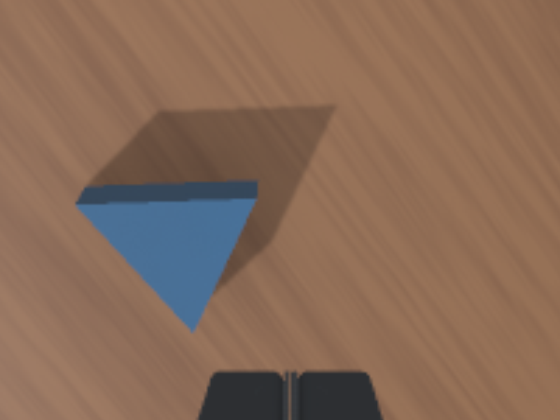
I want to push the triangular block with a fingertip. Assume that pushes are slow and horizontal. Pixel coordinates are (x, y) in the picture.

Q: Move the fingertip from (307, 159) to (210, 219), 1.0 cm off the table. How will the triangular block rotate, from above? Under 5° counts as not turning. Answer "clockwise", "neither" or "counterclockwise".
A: neither
